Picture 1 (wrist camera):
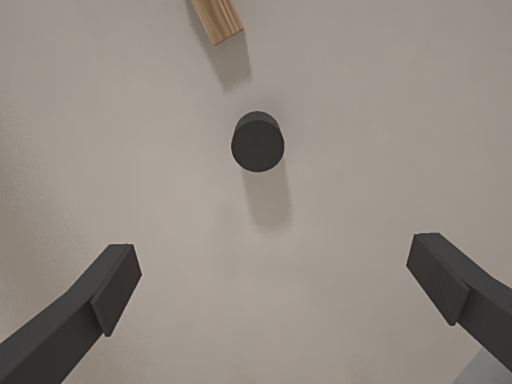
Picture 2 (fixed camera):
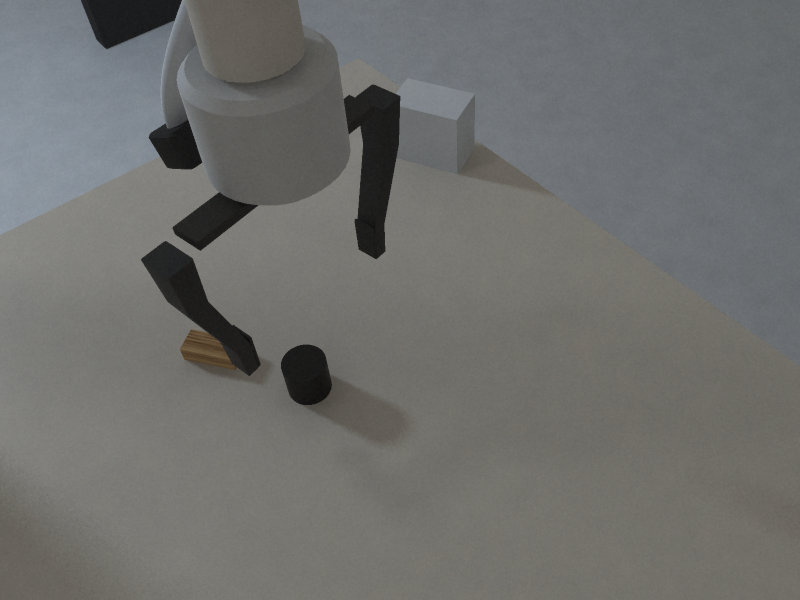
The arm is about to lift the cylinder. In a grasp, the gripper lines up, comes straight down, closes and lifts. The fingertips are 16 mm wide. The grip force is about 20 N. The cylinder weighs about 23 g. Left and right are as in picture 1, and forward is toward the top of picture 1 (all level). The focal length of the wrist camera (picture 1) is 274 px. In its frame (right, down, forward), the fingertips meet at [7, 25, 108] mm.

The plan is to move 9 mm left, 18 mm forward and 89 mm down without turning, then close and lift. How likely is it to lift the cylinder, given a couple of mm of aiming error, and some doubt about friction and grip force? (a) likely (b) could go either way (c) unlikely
a
